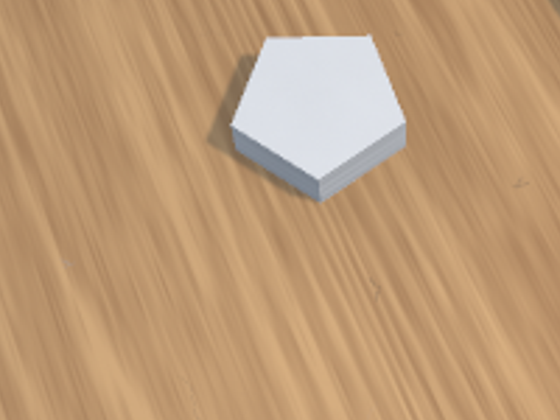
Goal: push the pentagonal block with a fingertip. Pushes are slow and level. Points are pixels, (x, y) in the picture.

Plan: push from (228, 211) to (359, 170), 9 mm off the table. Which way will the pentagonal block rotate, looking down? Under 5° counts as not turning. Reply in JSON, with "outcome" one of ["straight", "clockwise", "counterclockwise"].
{"outcome": "counterclockwise"}
